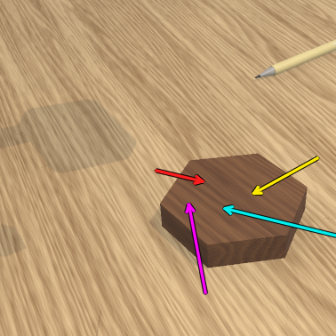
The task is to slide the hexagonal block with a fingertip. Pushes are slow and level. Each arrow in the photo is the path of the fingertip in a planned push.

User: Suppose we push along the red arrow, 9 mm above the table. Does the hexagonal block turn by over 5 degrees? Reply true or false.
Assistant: true
